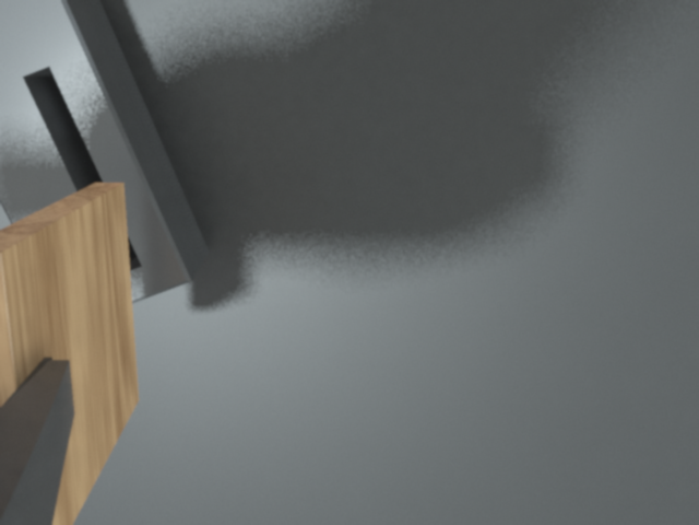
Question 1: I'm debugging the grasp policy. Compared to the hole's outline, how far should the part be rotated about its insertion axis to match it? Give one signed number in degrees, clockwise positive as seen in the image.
-21°

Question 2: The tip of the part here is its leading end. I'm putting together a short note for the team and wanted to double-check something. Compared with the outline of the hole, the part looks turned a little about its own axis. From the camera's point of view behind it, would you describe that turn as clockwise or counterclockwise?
Clockwise

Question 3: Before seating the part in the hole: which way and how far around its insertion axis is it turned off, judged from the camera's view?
clockwise 21°

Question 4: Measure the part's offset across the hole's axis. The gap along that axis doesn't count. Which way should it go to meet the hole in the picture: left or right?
Left

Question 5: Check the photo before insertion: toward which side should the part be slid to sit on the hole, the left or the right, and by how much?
The left, 11.2 mm

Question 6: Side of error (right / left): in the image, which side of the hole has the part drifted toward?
Right

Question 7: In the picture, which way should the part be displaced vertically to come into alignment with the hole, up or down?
Up

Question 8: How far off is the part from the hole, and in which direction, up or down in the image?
24.2 mm down
